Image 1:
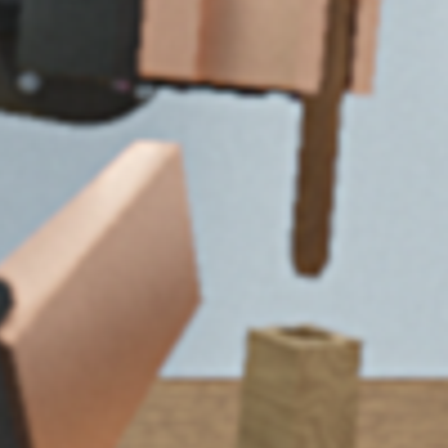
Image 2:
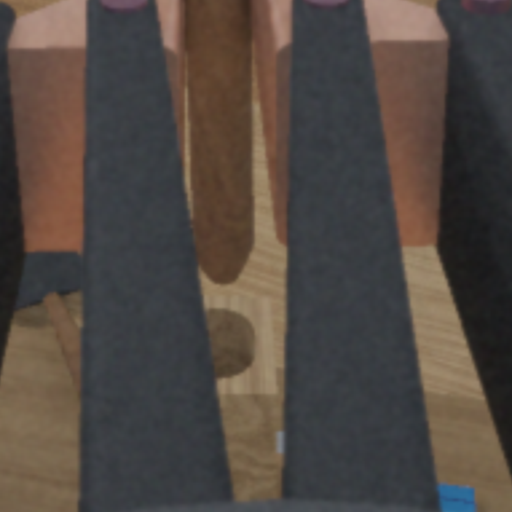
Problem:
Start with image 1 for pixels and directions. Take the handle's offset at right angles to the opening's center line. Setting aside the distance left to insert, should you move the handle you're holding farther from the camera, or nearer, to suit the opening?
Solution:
Farther

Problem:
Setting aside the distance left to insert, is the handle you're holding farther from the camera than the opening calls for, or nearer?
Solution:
Nearer
